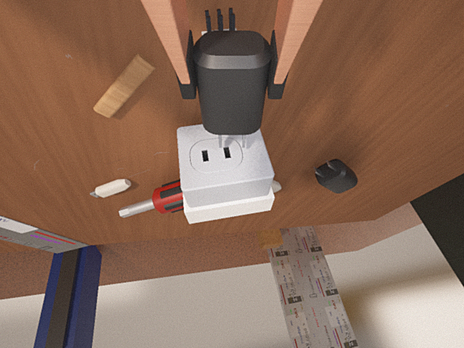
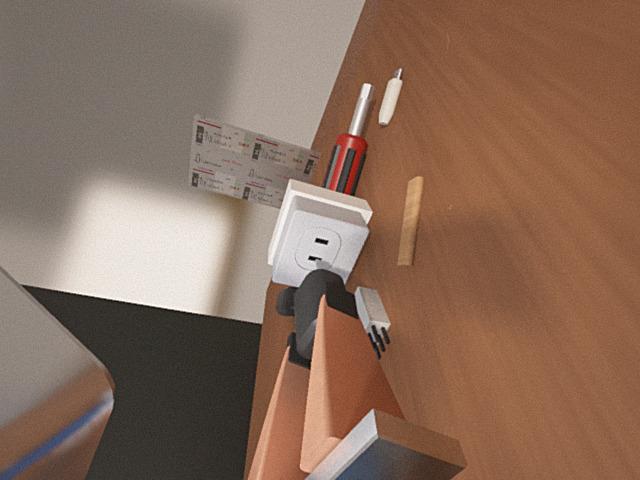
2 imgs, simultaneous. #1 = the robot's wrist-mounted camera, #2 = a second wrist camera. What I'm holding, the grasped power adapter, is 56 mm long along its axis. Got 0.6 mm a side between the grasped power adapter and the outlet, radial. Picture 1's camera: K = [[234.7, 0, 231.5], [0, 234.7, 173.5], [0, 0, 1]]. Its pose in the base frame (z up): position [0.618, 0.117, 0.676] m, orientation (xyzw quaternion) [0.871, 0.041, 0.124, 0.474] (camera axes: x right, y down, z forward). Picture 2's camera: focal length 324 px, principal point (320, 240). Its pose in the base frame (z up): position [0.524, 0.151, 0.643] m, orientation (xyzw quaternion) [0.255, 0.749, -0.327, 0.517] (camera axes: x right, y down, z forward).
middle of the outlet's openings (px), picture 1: (216, 154)
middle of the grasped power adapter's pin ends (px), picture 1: (231, 144)
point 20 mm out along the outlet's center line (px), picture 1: (213, 130)
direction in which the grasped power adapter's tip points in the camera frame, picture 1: [0.00, 0.53, 0.85]
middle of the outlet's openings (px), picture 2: (318, 250)
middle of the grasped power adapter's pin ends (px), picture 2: (315, 269)
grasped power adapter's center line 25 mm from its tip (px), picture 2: (319, 297)
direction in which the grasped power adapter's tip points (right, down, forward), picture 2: [-0.11, -0.51, 0.86]
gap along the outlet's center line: 6.4 mm
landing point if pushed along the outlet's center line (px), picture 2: (314, 263)
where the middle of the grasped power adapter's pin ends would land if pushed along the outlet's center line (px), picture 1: (231, 151)
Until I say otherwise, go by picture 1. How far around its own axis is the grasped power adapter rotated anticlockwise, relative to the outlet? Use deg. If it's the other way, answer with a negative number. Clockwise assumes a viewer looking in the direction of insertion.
-10
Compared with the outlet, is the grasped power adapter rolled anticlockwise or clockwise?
clockwise
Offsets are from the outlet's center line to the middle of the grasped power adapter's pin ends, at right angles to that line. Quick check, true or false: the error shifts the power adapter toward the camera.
False
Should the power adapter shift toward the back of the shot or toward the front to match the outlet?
Toward the front
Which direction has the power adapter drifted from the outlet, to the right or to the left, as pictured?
It has drifted to the right.
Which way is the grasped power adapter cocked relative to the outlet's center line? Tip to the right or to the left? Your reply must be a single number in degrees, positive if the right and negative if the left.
0
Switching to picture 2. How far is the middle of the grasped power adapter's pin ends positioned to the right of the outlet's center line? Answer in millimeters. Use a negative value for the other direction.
-3.7
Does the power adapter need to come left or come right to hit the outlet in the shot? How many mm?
Right, 3.7 mm
